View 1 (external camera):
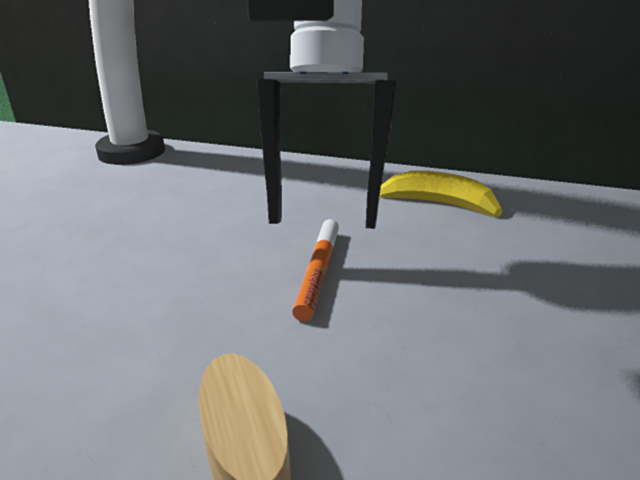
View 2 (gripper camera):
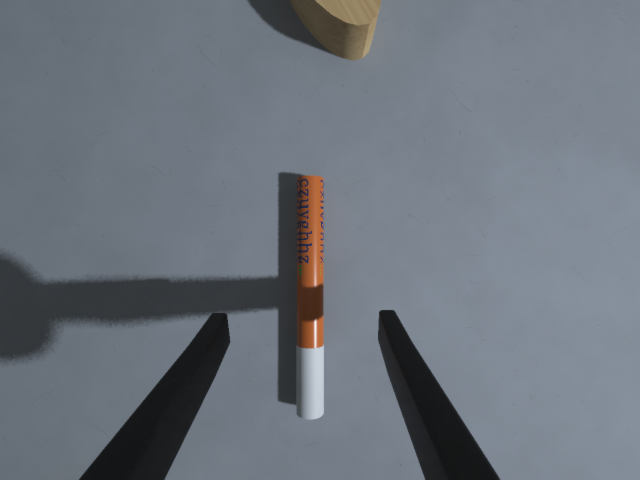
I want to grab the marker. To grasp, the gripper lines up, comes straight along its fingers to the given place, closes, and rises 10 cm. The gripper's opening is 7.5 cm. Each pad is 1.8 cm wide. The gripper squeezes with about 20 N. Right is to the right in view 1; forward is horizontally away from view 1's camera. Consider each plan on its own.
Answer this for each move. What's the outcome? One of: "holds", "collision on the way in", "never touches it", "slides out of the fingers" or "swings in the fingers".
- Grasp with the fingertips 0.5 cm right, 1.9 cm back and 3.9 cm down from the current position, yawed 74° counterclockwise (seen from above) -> collision on the way in
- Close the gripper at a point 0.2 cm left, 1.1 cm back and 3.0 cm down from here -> holds
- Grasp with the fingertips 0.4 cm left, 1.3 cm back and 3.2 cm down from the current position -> holds
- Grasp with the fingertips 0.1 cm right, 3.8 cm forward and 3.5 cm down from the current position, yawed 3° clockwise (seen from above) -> holds
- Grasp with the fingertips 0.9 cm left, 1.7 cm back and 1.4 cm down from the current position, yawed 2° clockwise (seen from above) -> never touches it
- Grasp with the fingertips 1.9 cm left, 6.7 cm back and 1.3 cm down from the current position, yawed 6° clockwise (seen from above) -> never touches it
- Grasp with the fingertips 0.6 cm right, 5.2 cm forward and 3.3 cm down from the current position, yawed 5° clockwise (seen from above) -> holds
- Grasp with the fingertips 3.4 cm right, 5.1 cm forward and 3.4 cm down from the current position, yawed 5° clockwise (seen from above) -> holds
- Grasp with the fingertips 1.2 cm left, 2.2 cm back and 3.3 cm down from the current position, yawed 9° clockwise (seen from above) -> holds
